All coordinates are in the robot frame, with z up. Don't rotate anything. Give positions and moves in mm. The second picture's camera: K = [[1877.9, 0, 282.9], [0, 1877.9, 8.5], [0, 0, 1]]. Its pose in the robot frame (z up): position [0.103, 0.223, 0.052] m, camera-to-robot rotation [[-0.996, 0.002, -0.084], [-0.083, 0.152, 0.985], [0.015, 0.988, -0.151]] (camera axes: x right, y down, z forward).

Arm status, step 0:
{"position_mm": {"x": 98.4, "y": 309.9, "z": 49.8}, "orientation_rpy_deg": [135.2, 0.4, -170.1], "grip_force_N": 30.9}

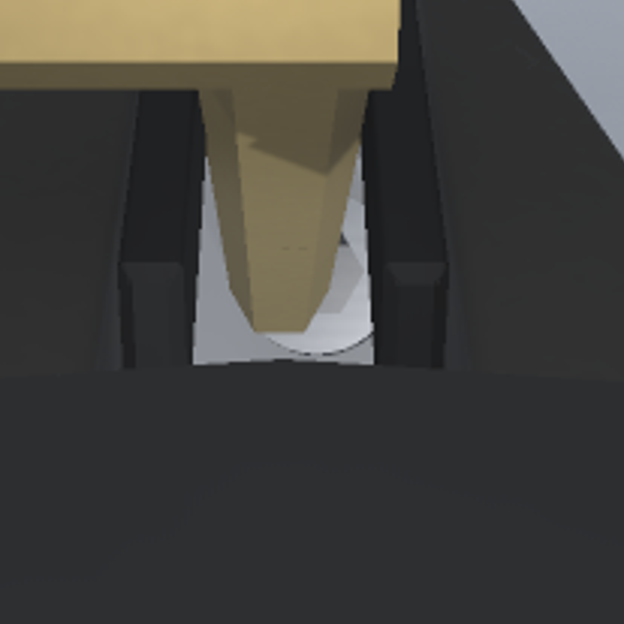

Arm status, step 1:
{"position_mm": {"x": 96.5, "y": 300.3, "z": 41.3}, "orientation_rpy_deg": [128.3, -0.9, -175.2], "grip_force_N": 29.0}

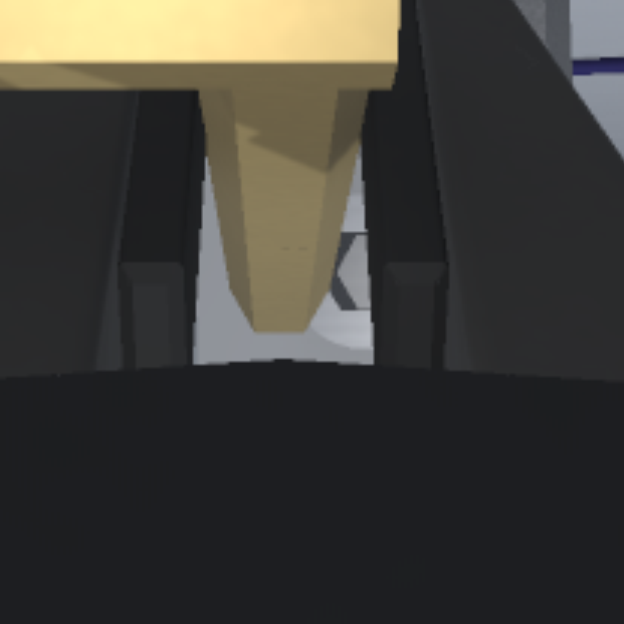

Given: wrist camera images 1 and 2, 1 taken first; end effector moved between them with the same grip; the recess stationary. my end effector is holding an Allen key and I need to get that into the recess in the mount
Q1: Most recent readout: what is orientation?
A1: [128.3, -0.9, -175.2]
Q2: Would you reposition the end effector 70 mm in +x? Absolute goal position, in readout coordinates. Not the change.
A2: {"x": 166.5, "y": 300.3, "z": 41.3}
